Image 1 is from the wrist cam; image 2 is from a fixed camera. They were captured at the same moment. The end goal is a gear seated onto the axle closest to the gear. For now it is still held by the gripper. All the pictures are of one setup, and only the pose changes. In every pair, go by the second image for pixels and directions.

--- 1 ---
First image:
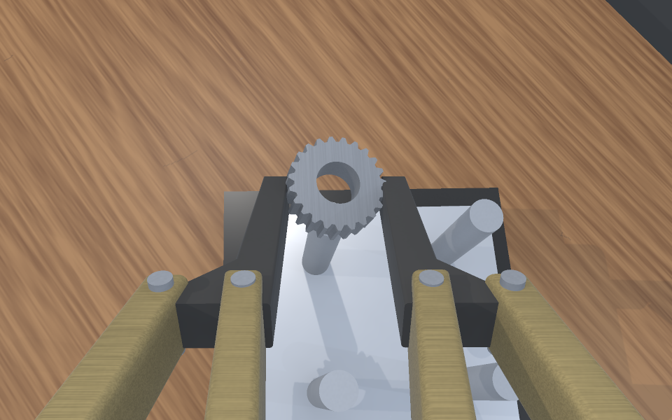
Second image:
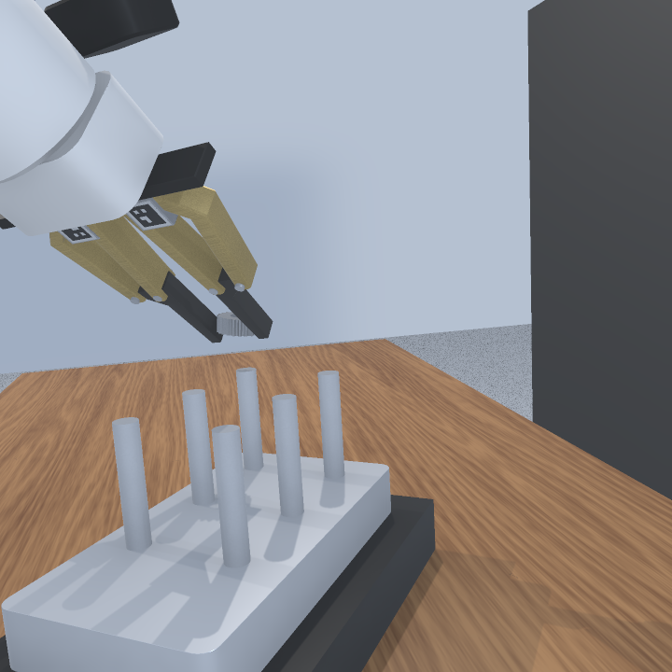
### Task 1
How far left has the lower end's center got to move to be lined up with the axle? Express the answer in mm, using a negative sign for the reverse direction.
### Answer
-1.4
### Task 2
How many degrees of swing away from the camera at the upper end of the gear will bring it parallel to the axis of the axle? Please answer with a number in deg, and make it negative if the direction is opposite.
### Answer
4
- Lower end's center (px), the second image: [240, 331]
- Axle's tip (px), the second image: [245, 369]

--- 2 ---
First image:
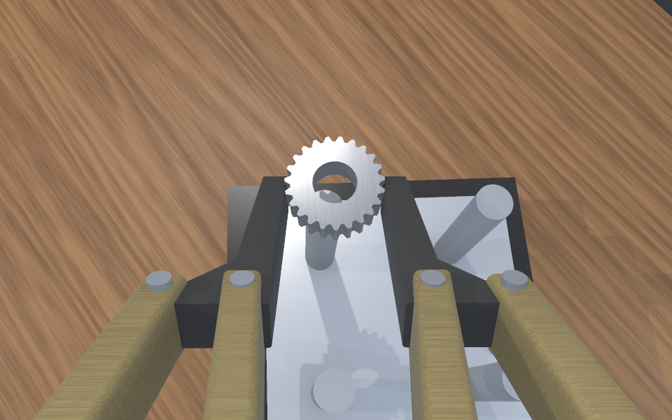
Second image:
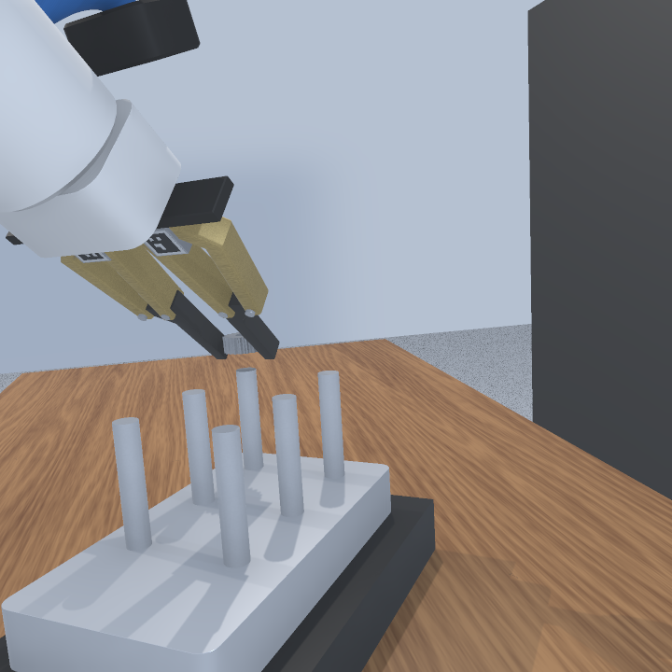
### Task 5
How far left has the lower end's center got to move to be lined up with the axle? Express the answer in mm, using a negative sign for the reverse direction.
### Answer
1.8
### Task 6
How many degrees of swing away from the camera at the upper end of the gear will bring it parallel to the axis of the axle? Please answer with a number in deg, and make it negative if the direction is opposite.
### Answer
-1
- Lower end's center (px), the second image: [247, 349]
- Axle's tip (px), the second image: [245, 369]

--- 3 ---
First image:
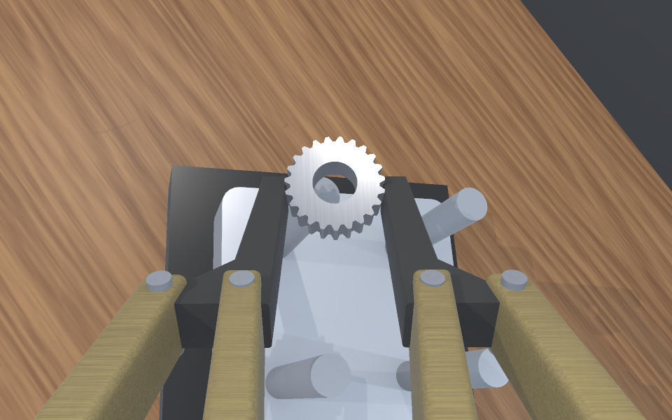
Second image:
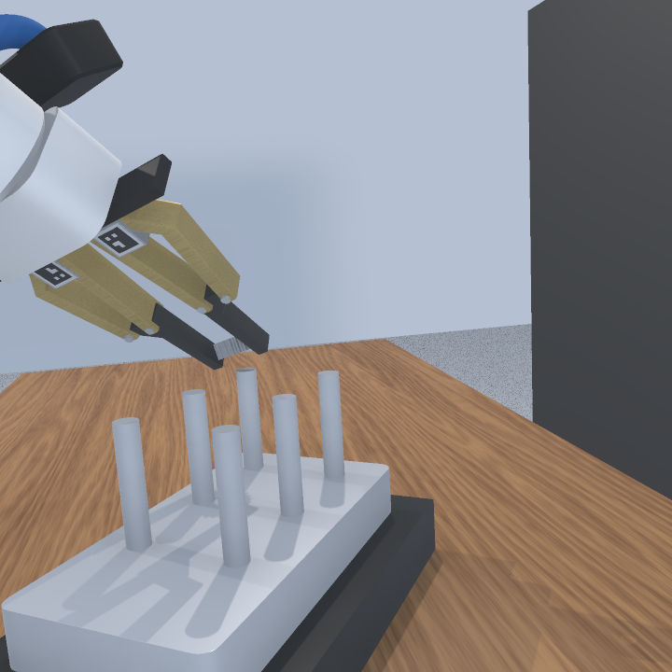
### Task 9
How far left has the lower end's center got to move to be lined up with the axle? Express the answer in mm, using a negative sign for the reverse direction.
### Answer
-1.9
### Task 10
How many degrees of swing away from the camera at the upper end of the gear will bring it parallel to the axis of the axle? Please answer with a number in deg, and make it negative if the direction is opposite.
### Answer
-10
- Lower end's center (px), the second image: [240, 352]
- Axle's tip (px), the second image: [245, 369]

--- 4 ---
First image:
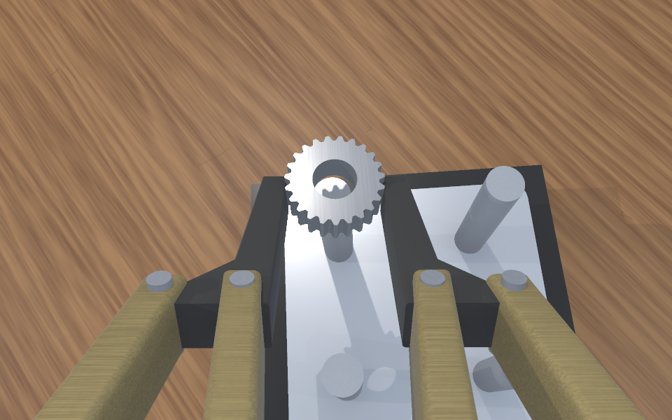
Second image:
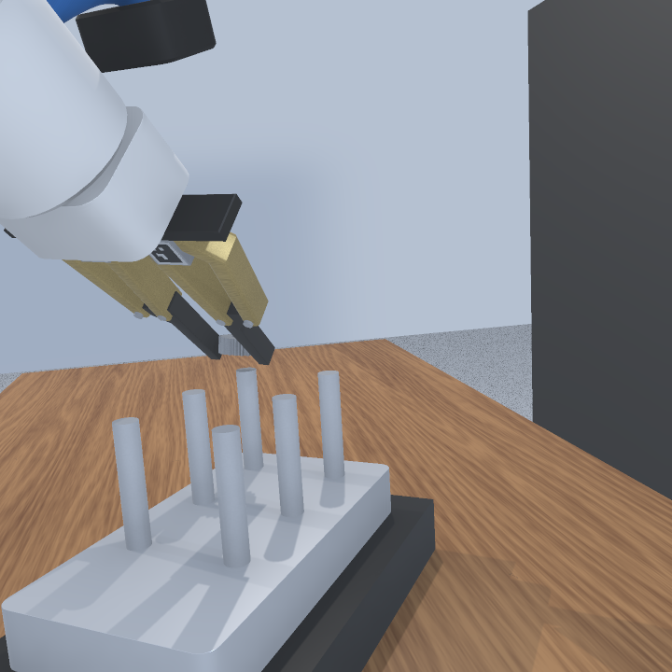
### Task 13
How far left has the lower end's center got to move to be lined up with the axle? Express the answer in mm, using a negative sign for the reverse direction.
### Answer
-1.2
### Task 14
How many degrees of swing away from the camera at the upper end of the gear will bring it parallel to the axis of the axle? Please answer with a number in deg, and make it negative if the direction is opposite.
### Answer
-2
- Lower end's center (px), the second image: [242, 352]
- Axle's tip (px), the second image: [245, 369]

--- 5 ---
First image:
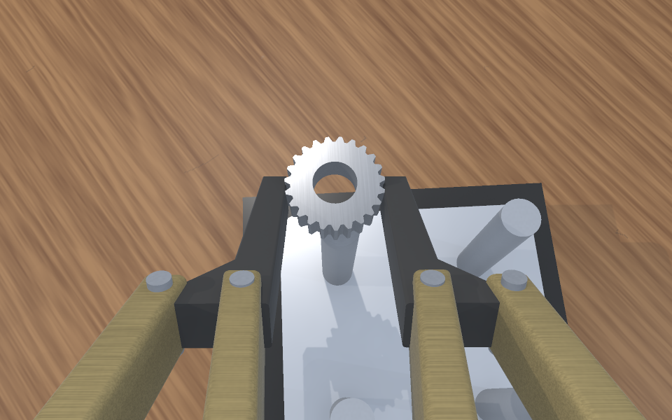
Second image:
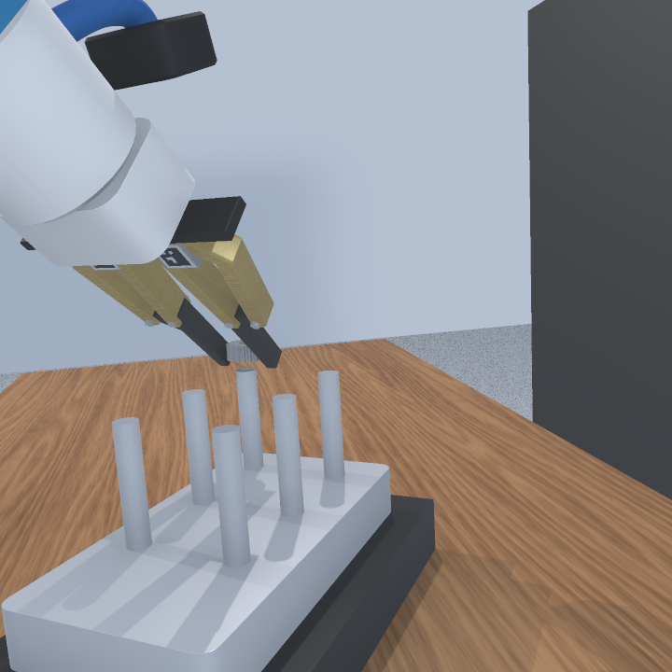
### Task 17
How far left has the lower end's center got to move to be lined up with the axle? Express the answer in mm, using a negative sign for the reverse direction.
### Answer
2.9
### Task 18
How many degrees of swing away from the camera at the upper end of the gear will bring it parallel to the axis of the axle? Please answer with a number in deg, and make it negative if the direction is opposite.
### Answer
0
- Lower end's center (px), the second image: [250, 357]
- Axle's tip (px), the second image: [245, 369]

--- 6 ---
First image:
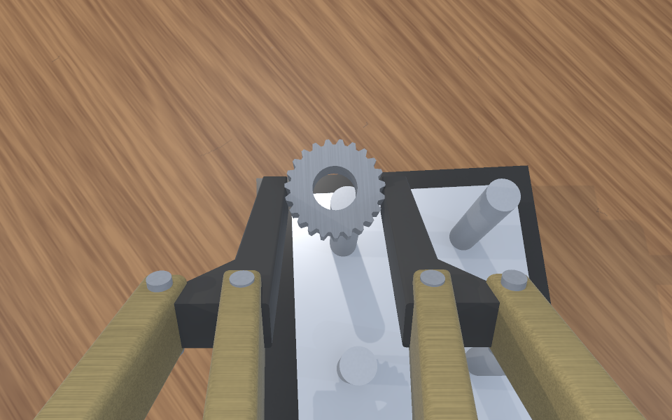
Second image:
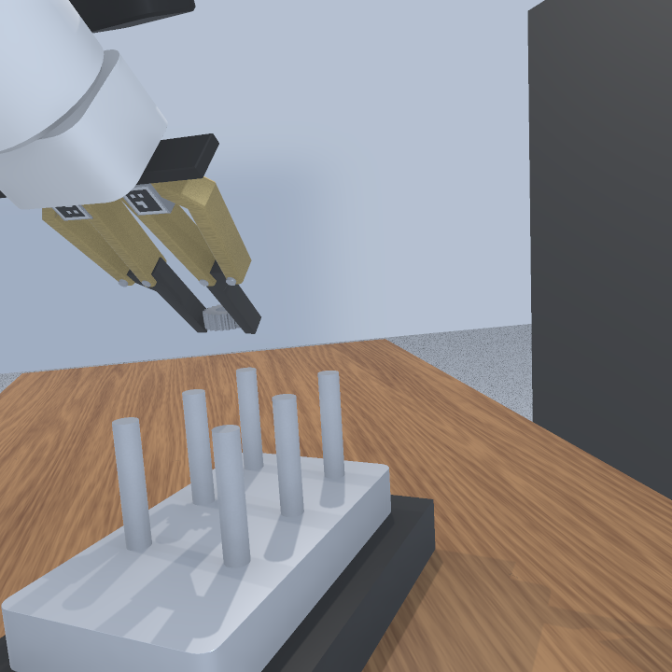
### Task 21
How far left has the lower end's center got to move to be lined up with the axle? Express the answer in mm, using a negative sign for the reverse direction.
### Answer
-7.1
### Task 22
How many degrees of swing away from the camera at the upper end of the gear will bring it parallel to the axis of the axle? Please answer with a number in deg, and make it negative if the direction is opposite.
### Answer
6
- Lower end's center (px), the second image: [228, 324]
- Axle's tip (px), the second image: [245, 369]
